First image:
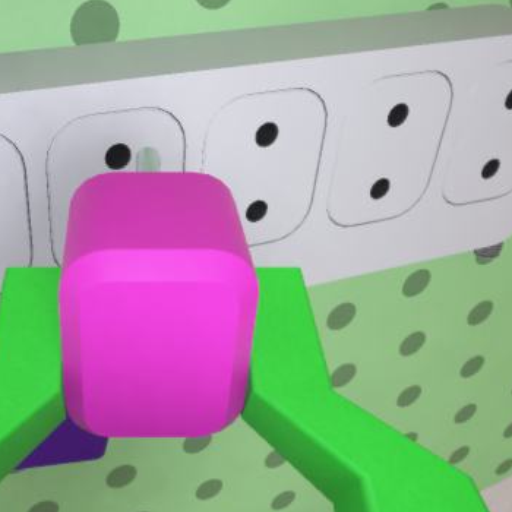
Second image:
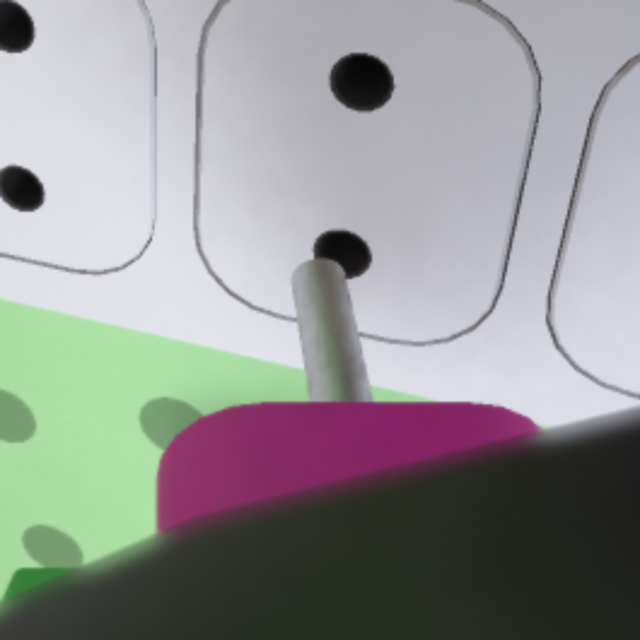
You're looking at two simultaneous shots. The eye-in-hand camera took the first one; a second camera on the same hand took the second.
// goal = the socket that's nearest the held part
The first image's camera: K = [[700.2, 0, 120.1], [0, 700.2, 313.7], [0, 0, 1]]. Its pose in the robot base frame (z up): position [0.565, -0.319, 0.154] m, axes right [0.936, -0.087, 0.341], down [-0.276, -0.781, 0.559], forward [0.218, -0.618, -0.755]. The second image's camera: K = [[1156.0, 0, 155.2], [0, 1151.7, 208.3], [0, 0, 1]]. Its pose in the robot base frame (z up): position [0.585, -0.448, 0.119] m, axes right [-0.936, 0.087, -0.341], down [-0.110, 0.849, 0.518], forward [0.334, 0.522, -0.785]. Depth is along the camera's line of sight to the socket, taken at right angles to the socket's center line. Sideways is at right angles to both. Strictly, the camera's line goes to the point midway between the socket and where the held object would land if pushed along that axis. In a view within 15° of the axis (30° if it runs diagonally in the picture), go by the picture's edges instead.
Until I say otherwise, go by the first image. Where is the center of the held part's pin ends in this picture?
(146, 204)
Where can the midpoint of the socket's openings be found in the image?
(118, 198)
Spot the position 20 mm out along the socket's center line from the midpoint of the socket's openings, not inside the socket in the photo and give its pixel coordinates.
(152, 242)
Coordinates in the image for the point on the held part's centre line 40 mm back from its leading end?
(155, 333)
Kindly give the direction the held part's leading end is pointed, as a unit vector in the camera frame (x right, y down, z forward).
[0.00, -0.59, 0.81]
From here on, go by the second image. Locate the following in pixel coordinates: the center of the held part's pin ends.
(308, 365)
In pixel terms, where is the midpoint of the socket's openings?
(351, 172)
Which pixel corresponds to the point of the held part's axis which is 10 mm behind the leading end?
(322, 451)
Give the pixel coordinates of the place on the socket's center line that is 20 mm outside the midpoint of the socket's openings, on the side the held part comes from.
(299, 294)
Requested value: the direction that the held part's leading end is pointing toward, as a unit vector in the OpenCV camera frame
[0.00, -0.56, 0.83]
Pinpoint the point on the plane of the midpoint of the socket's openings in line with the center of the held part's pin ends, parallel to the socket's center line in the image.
(354, 243)
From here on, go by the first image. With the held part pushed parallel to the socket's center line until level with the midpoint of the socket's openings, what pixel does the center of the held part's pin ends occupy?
(113, 164)
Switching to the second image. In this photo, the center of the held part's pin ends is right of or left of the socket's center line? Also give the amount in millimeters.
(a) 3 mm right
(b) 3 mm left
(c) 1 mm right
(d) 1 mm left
a
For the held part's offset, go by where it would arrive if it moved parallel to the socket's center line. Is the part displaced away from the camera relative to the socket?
Yes
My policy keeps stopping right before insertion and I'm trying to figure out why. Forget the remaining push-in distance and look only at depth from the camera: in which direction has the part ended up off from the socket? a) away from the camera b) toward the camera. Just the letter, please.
a
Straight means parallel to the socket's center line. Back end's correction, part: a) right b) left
b
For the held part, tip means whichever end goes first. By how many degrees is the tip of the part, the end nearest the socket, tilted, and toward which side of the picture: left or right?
19.6° to the left
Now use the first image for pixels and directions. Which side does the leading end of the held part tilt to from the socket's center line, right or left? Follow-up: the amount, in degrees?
right, 15.9°
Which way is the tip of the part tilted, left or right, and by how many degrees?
Right, 15.9 degrees
